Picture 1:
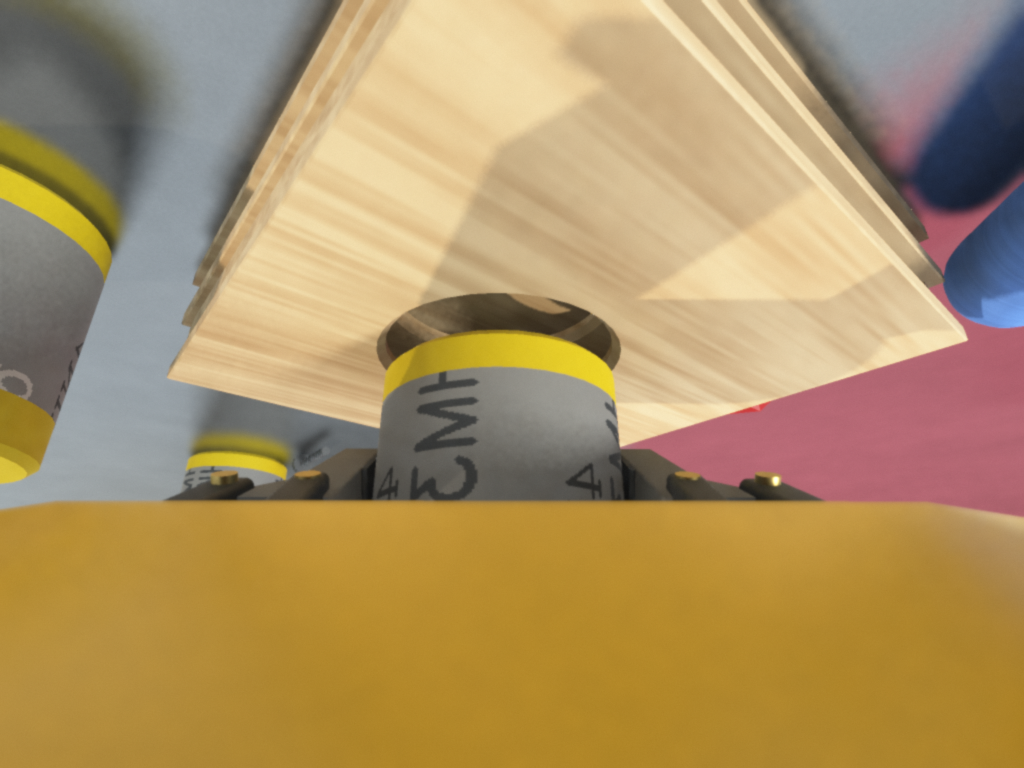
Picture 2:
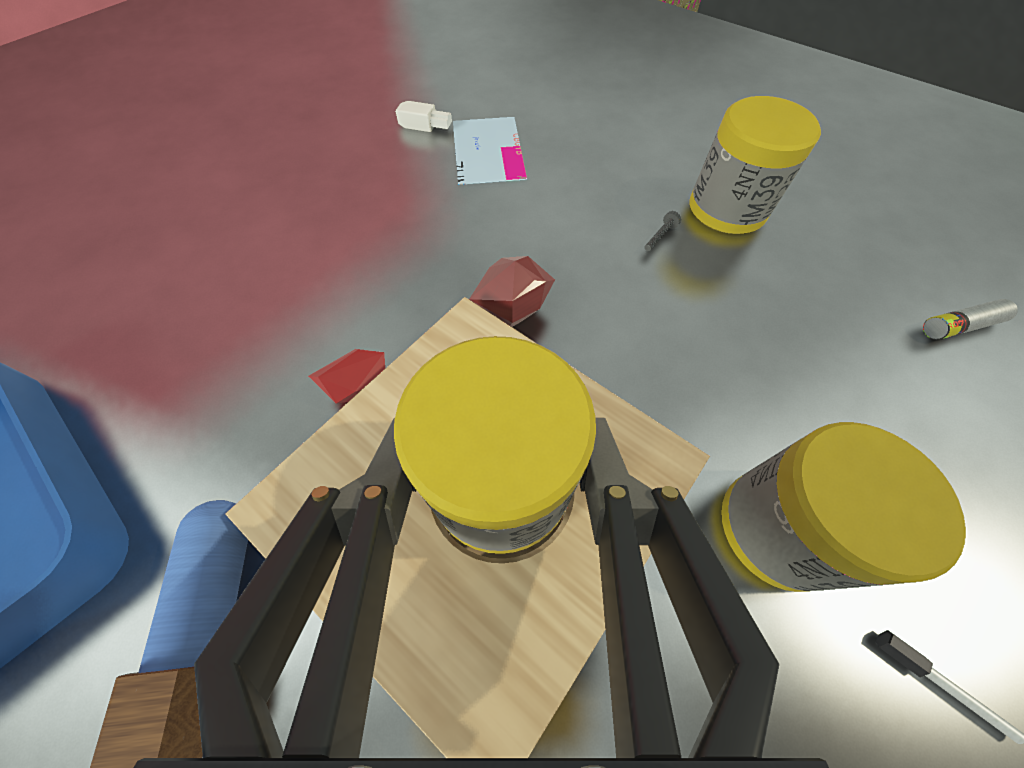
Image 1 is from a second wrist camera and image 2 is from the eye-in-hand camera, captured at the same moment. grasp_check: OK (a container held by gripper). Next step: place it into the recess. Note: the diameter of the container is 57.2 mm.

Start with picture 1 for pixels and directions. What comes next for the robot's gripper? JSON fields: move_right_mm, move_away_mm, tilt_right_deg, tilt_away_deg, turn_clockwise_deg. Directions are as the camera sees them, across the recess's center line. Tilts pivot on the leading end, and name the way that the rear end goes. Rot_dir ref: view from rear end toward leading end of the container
{"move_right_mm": -0.2, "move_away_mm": 0.0, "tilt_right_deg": 0, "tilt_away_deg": 0, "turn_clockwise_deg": 0}
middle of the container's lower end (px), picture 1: [499, 381]
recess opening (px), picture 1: [499, 359]
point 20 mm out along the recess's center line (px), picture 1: [498, 432]
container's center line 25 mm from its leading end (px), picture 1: [499, 477]
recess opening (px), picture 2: [501, 485]
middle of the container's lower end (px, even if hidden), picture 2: [501, 480]
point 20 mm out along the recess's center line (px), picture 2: [500, 470]
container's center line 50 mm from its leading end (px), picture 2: [496, 435]
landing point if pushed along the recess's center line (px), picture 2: [501, 485]
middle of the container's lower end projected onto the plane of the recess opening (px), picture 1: [499, 359]
